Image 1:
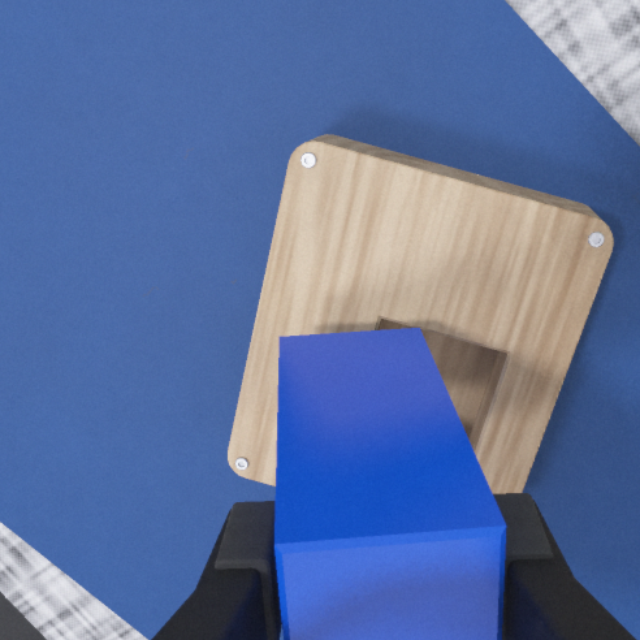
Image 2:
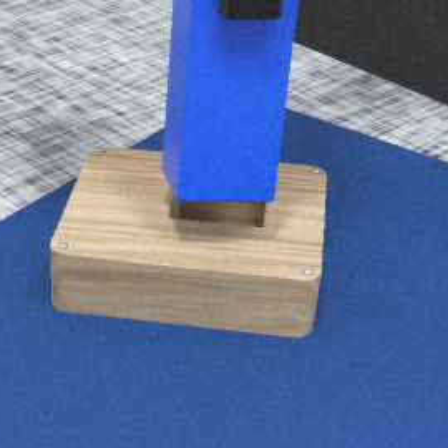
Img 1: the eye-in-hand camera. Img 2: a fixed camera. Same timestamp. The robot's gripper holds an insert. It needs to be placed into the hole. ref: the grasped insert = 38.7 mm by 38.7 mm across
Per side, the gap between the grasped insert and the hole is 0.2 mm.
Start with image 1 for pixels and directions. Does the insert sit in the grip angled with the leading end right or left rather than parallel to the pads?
Left
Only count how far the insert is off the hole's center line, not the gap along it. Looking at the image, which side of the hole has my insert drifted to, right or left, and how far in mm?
Left, 21.4 mm
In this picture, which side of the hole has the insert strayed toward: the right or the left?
It has strayed toward the left.
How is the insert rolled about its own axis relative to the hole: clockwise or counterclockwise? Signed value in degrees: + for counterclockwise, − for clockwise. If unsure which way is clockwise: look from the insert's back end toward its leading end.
16
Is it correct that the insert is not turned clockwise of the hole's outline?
Yes
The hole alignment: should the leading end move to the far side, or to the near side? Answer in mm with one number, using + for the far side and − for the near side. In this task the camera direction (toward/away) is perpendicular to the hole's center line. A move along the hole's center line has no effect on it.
2.4
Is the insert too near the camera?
Yes
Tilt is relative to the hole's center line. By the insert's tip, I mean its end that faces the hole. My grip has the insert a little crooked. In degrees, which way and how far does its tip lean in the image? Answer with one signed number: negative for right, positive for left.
11°
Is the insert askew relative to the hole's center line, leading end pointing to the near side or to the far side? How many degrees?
Near side, 1 degree
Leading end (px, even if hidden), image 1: (352, 394)
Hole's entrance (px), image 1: (426, 395)
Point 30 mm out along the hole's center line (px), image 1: (422, 435)
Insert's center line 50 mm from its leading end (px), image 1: (368, 483)
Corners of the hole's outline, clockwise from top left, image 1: (380, 319), (508, 354), (469, 468), (349, 434)
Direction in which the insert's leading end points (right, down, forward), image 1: [-0.09, -0.41, 0.91]
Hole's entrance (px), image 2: (220, 198)
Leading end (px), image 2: (215, 187)
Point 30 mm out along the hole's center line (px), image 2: (225, 134)
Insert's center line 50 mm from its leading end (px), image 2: (227, 60)
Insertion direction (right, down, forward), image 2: [-0.02, 0.76, 0.64]
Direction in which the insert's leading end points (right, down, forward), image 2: [-0.05, 0.87, 0.48]
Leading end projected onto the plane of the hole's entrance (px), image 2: (213, 223)
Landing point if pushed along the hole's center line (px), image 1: (359, 374)
